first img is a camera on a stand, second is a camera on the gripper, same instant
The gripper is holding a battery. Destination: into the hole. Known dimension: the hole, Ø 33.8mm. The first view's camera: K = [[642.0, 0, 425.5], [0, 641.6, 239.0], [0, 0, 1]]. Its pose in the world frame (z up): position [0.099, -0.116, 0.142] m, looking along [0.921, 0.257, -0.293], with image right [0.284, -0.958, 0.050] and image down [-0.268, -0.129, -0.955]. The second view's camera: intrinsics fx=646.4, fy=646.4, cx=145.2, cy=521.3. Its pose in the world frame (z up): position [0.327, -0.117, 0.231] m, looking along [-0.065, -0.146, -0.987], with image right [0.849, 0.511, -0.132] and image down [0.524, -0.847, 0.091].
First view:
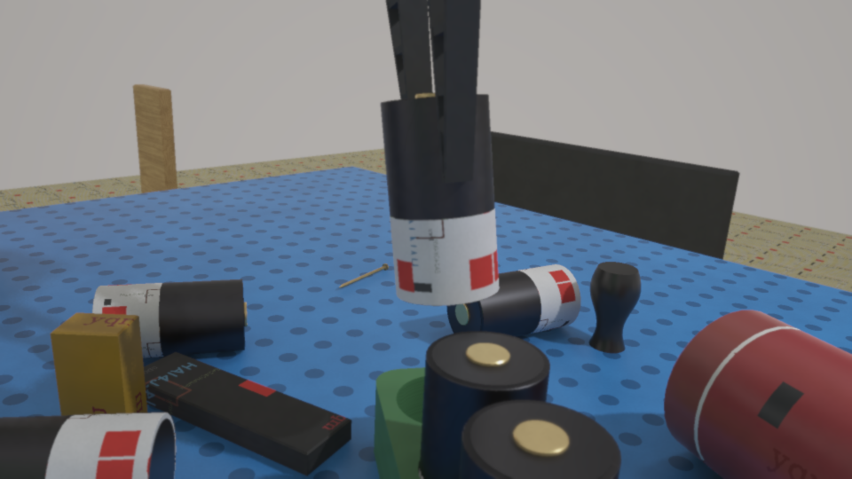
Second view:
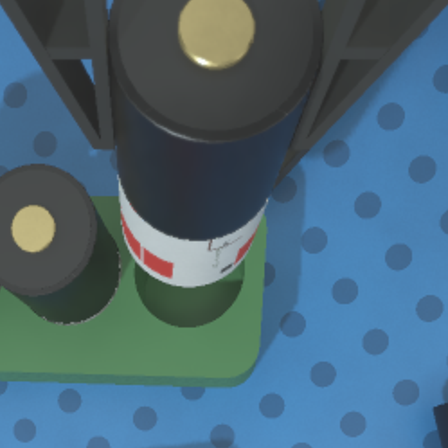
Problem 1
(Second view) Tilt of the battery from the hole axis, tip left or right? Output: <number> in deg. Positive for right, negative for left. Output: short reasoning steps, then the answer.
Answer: Tip at (188, 220)
50 mm back along its center line: (208, 82)
If it were straight, that would be at (169, 111)
The difference has a component of 44.6 px right
At about 6.05 px/mm, that's 44.6 / 6.05 = 7.4 mm
Its top leans asin(7.4 / 50) = 9° that way, so its tip points left
=> -9

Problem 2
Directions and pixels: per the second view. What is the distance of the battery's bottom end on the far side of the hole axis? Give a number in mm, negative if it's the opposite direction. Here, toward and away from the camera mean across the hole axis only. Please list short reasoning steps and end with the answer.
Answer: The second view: tip at (188, 220), hole at (188, 271)
The first view: tip at (447, 291), hole at (446, 399)
Let g be the gap along the axis, d the offset away from the second view's camera, and s the offset to the right in the second view
s ≈ 2.7 mm
In the second view it looks 11.3 mm out along the axis: 0.28 g + 0.96 d - 0.02 s = 11.3
In the first view it looks 33.8 mm out along the axis: 0.86 g - 0.26 d + 0.44 s = 33.8
Solving: g = 38.1 mm, d = 0.7 mm
=> 0.7

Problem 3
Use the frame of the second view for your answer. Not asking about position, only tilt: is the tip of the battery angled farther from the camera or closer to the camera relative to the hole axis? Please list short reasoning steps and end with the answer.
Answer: Tip at (188, 220)
50 mm back along its center line: (208, 82)
If it were straight, that would be at (169, 111)
The difference has a component of 19.1 px farther from the camera
At about 6.14 px/mm, that's 19.1 / 6.14 = 3.1 mm
Its top leans asin(3.1 / 50) = 4° that way, so its tip points closer to the camera
=> Closer

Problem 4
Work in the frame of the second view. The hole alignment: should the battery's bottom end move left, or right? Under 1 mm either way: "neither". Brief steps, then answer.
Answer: Tip at (188, 220), hole at (188, 271)
Gap along the axis ≈ 38.2 mm
Pushed straight in, it lands at (197, 266)
Its miss has a component of 8.9 px right
Scale that way ≈ 3.32 px/mm
Offset = 8.9 / 3.32 = 2.7 mm
=> Left
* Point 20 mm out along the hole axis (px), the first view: (449, 345)
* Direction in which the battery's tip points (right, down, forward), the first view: [0.07, 0.98, 0.19]
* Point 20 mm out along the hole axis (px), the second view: (184, 249)
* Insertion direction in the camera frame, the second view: [0.13, -0.09, 0.99]
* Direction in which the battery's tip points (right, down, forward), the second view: [0.00, 0.00, 1.00]
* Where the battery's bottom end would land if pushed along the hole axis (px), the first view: (440, 395)
